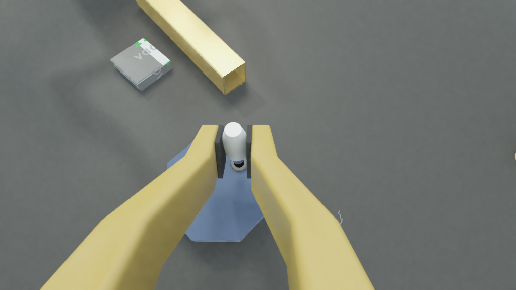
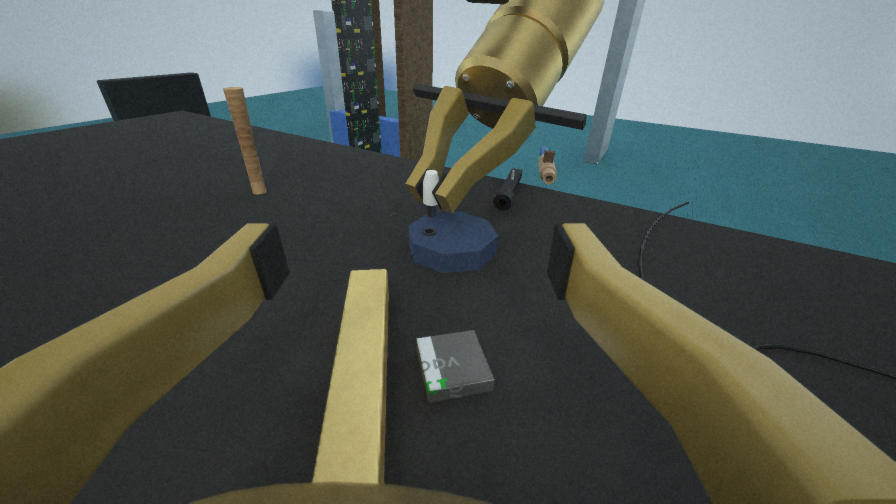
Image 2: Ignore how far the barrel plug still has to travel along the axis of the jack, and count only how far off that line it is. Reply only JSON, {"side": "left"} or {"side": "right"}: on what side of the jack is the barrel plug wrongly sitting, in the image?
{"side": "right"}
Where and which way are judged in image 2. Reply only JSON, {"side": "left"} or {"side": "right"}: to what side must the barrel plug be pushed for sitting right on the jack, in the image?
{"side": "left"}
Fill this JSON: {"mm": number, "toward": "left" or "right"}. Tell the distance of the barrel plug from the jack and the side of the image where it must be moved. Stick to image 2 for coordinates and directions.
{"mm": 1.4, "toward": "left"}
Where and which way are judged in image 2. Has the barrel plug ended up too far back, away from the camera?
Yes
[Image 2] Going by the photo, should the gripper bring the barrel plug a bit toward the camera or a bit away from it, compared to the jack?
A bit toward the camera, 1.7 mm.
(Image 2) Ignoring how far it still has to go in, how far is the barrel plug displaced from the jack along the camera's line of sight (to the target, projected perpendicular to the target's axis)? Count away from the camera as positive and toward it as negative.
+1.7 mm
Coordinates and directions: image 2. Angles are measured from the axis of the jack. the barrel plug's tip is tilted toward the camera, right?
no
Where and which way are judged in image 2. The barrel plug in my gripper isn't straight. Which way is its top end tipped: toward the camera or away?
Toward the camera.
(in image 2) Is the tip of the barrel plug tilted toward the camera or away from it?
away
